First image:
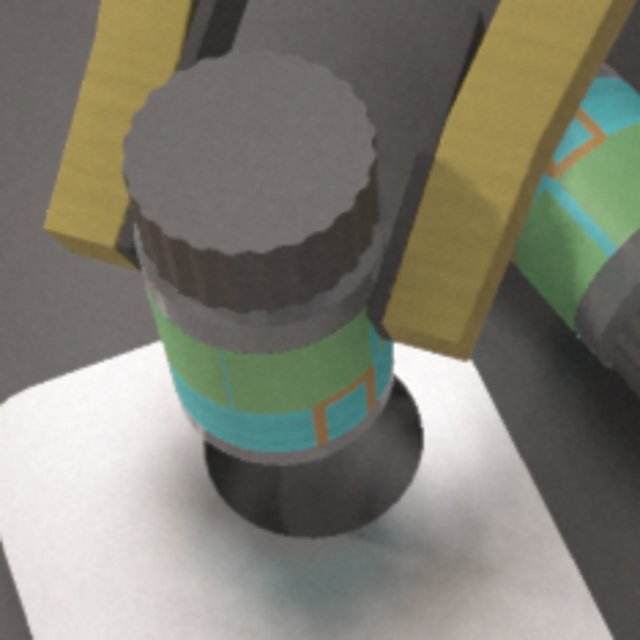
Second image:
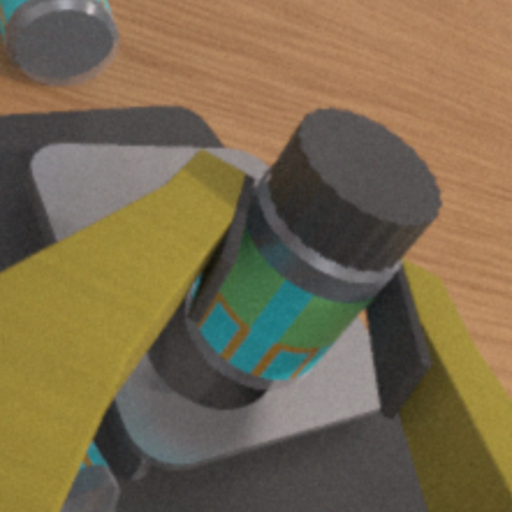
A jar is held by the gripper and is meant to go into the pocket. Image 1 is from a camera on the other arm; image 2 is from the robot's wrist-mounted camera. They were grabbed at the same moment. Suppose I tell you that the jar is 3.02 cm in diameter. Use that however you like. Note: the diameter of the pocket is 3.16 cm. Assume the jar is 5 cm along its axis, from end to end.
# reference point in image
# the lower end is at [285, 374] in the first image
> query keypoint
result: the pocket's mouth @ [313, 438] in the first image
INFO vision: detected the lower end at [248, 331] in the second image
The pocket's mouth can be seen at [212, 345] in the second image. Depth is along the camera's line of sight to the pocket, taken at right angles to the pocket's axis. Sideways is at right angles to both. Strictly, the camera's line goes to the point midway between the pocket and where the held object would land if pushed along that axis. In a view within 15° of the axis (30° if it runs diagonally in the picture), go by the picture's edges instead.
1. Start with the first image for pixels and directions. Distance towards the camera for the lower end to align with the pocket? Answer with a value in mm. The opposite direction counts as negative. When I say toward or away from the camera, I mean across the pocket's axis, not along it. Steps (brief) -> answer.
The first image: lower end at [285, 374], pocket at [313, 438]
The second image: lower end at [248, 331], pocket at [212, 345]
Let g be the gap along the axis, d the offset away from the first image's camera, and s the offset to the right in the first image
s ≈ -2.5 mm
In the first image it looks 9.3 mm out along the axis: 0.48 g + 0.88 d + 0.01 s = 9.3
In the second image it looks 6.7 mm out along the axis: 0.67 g - 0.57 d - 0.47 s = 6.7
Solving: g = 11.8 mm, d = 4.2 mm
Final answer: 4.2

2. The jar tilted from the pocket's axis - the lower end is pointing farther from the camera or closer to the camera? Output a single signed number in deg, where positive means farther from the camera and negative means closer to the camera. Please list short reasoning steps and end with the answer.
Lower end at [285, 374]
50 mm back along its center line: [248, 151]
If it were straight, that would be at [248, 151]
The difference has a component of 0.0 px farther from the camera
At about 7.07 px/mm, that's 0.0 / 7.07 = 0.0 mm
Its top leans asin(0.0 / 50) = 0° that way
Final answer: 0

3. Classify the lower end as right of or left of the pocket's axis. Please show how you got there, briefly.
Lower end at [285, 374], pocket at [313, 438]
Gap along the axis ≈ 11.8 mm
Pushed straight in, it lands at [292, 415]
Its miss has a component of 17.5 px left
Scale that way ≈ 7.0 px/mm
Offset = 17.5 / 7.0 = 2.5 mm
Final answer: Left

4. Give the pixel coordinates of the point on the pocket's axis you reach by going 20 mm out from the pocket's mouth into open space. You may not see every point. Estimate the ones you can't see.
[302, 367]

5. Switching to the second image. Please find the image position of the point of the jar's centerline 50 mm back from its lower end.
[371, 165]

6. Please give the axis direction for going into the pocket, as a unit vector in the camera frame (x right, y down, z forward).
[-0.47, 0.67, 0.57]

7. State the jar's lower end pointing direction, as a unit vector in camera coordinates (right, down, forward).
[-0.47, 0.67, 0.57]

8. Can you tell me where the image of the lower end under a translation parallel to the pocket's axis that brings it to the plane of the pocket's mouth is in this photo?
[226, 362]
